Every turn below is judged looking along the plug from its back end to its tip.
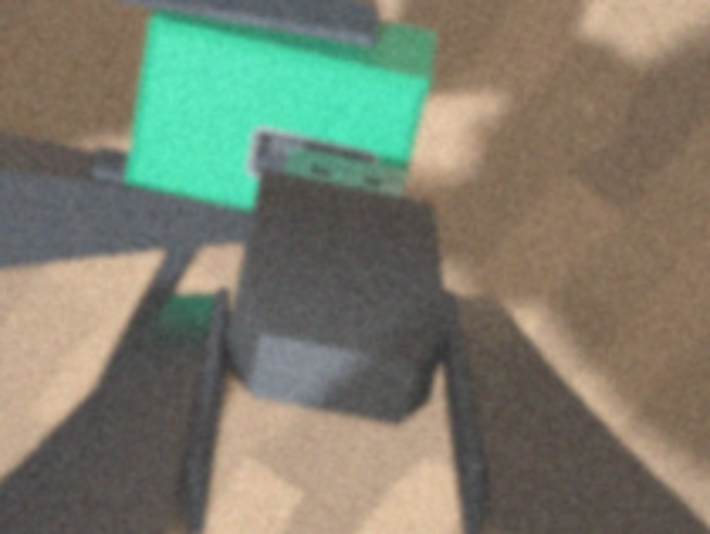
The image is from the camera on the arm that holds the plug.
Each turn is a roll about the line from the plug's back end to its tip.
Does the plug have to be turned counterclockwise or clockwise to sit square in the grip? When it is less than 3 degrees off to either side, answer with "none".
Counterclockwise
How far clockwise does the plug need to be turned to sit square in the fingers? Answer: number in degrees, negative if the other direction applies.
-11
